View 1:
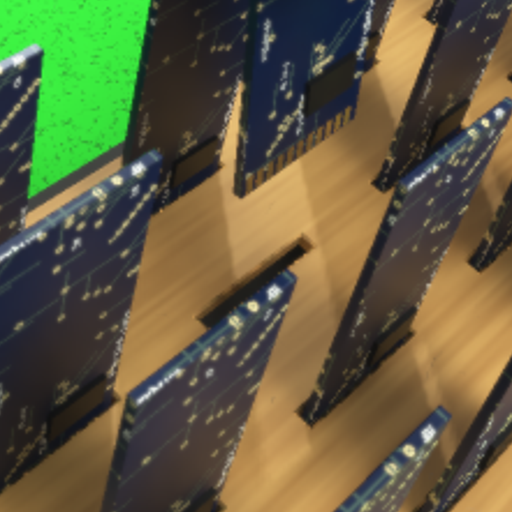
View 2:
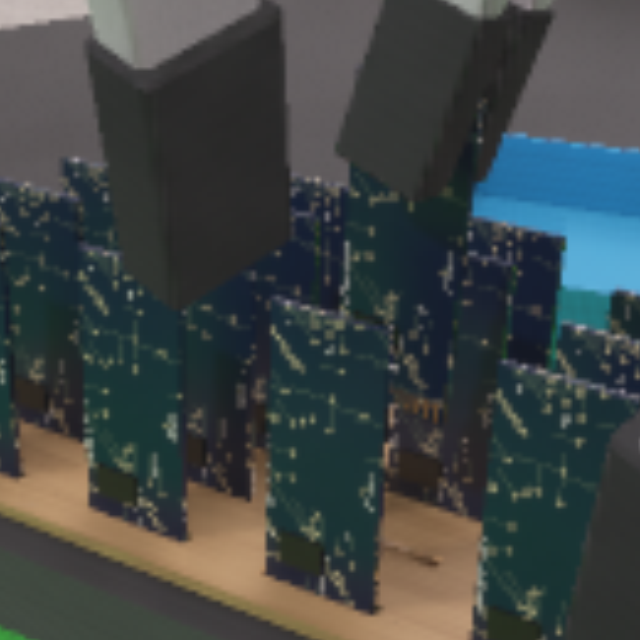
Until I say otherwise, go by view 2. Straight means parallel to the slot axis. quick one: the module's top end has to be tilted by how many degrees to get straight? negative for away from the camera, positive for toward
-7°

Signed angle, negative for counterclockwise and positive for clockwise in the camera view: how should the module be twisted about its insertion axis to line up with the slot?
-2°

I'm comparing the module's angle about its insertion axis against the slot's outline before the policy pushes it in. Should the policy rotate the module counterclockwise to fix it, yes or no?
Yes.

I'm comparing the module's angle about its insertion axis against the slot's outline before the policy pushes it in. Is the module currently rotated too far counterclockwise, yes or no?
No.
